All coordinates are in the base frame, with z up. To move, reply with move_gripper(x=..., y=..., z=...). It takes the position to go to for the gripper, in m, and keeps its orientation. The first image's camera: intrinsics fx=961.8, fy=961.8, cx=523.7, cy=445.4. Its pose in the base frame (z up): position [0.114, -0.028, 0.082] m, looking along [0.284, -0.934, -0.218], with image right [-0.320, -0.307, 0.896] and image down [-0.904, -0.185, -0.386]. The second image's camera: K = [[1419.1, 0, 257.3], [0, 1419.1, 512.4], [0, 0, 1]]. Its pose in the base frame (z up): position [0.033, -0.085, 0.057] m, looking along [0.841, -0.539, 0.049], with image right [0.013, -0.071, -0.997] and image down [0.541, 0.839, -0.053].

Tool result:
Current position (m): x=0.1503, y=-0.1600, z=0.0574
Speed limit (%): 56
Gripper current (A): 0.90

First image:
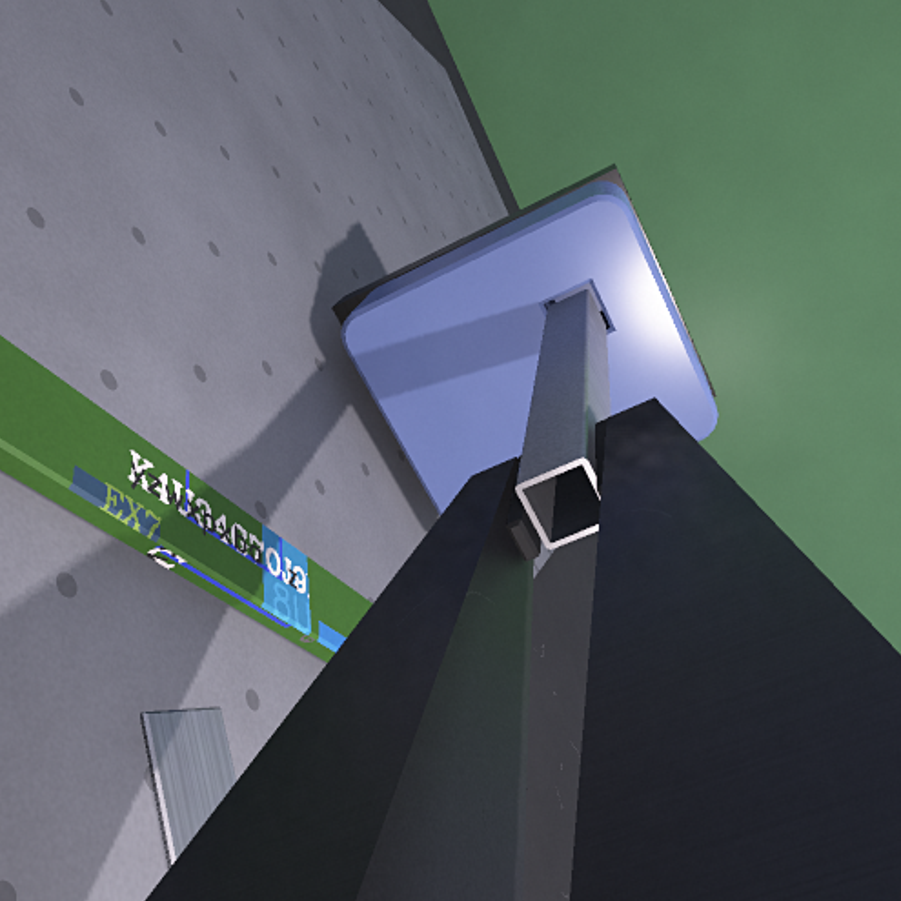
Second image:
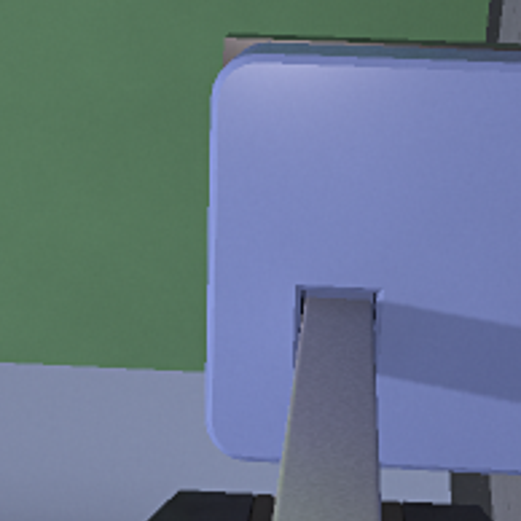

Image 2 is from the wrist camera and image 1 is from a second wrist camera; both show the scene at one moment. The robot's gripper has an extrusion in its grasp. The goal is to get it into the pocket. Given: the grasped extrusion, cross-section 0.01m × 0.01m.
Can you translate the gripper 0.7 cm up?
move_gripper(x=0.1503, y=-0.1600, z=0.0644)
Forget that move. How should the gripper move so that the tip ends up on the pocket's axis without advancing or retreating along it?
move_gripper(x=0.1503, y=-0.1600, z=0.0574)
